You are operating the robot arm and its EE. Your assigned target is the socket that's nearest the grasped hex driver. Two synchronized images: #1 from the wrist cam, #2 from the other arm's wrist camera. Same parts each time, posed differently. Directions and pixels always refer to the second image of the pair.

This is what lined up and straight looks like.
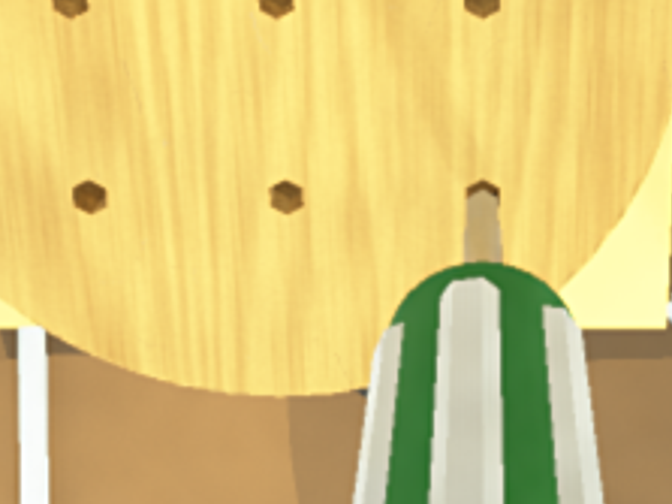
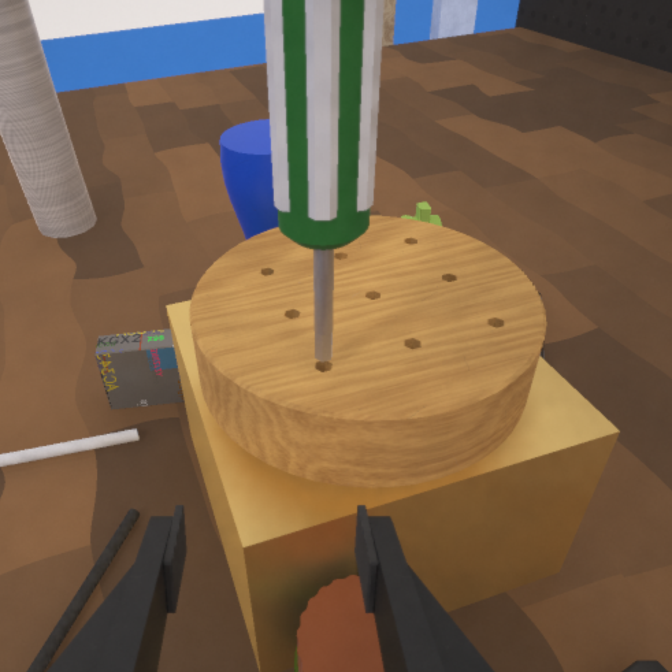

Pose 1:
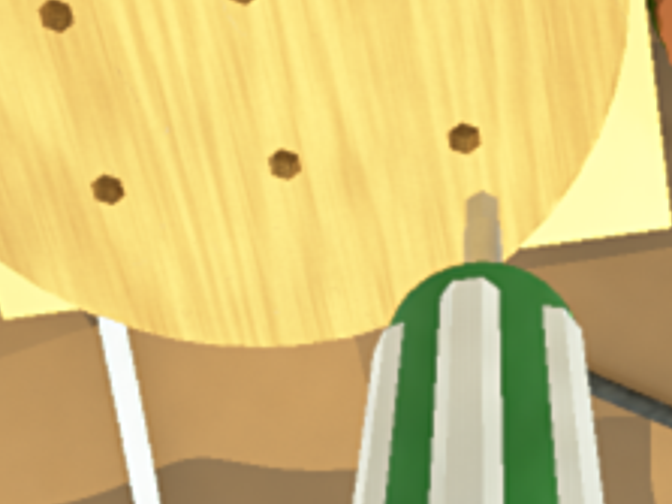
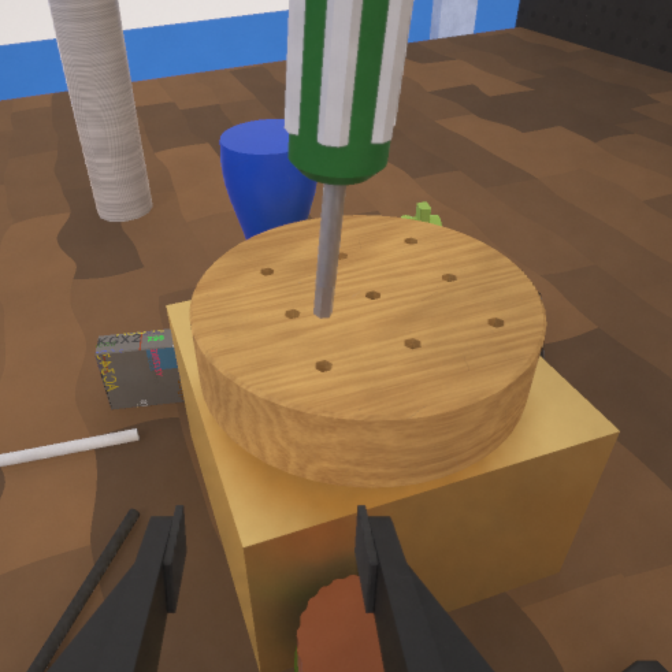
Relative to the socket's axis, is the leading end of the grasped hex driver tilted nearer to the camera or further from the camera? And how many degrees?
Nearer, 1 degree
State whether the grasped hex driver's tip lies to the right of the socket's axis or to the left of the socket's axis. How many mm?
0 mm
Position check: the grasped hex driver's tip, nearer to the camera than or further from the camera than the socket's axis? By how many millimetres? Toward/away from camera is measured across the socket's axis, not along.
Nearer, 3 mm
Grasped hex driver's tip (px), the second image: x=322, y=314
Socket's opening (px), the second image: x=323, y=366

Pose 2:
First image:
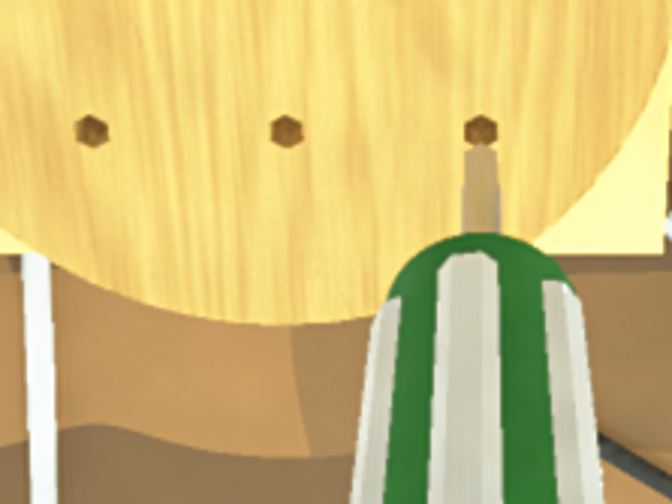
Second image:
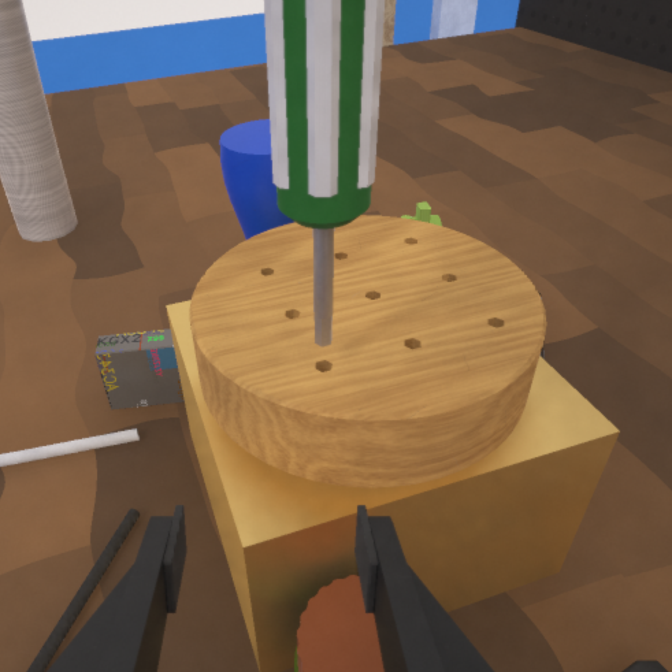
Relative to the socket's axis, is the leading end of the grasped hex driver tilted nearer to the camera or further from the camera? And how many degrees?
0 degrees
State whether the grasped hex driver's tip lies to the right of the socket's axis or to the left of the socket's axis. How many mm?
0 mm
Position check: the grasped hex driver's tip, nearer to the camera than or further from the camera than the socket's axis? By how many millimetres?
0 mm
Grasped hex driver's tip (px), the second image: x=323, y=342
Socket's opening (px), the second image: x=323, y=366

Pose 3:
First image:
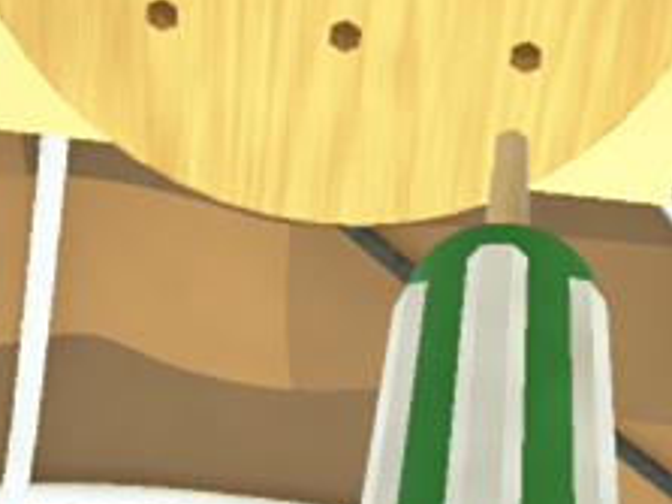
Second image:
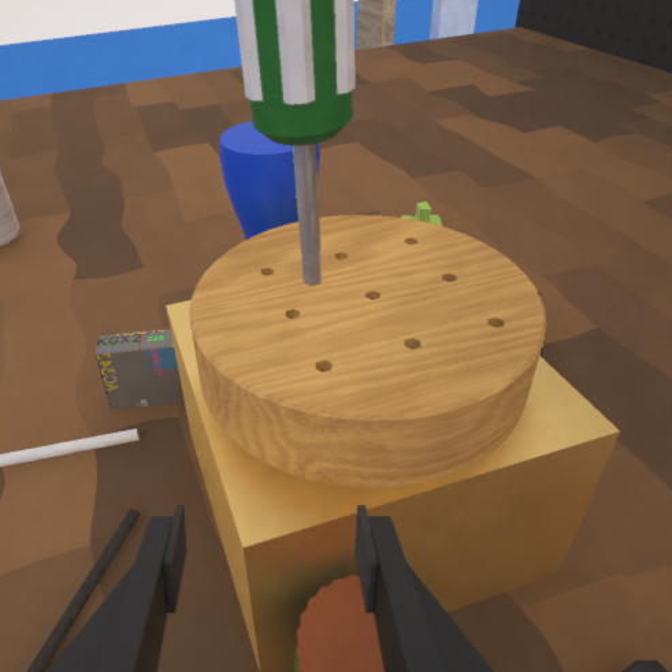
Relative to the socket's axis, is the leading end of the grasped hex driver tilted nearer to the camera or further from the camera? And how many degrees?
0 degrees
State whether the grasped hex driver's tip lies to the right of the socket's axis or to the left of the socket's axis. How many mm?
Left, 3 mm
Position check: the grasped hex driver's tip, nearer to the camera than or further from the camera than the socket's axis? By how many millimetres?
Further, 1 mm
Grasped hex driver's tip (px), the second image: x=312, y=281
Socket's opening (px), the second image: x=323, y=366
